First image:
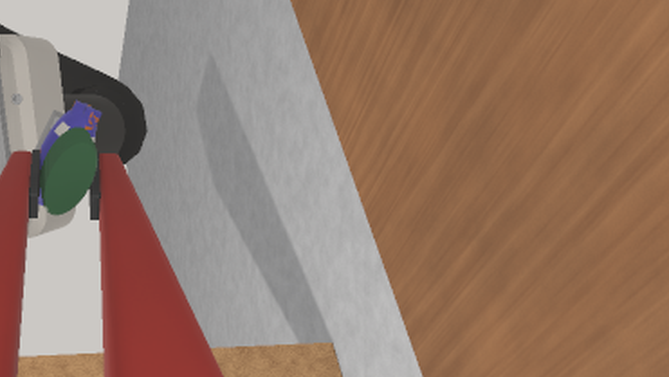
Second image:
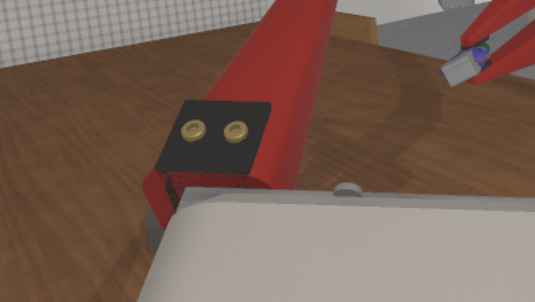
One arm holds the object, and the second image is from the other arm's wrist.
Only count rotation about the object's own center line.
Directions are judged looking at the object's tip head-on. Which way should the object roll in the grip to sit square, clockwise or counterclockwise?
clockwise
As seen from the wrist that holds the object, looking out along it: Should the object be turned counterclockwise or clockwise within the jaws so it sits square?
counterclockwise
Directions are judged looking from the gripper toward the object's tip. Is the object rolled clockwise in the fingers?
yes
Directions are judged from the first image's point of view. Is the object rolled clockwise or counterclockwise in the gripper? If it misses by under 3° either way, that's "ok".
clockwise
